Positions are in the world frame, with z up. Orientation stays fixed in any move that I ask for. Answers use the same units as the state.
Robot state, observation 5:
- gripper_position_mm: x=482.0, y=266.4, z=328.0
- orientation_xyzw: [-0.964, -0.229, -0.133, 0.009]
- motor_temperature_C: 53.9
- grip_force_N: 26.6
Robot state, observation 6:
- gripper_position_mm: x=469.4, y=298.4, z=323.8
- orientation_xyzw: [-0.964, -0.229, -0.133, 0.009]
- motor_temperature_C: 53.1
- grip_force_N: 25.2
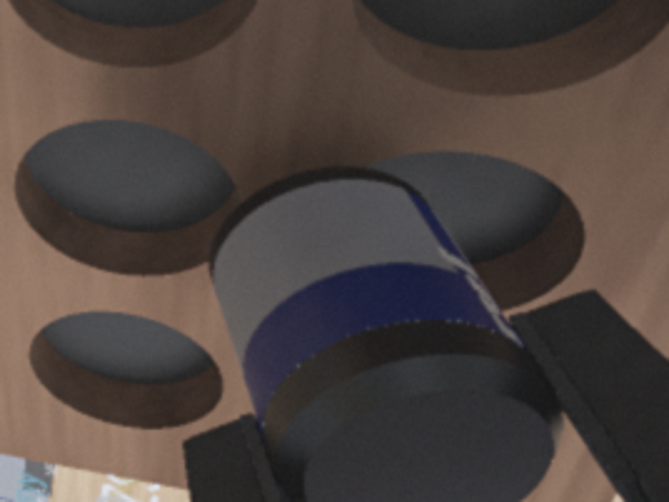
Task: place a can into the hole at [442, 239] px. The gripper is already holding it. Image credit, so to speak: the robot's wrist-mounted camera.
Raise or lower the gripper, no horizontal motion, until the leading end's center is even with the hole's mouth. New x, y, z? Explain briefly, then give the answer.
Now at x=469.4, y=298.4, z=323.8
Move by x=0.0, y=0.0, z=-5.9
x: 469.4 + 0.0 = 469.4
y: 298.4 + 0.0 = 298.4
z: 323.8 - 5.9 = 317.9
Answer: x=469.4, y=298.4, z=317.9
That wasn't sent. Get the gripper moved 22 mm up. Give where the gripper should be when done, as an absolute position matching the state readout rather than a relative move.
x=469.4, y=298.4, z=345.8
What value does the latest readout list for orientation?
[-0.964, -0.229, -0.133, 0.009]
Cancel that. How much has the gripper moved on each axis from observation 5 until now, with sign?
x=-12.6, y=32.0, z=-4.2
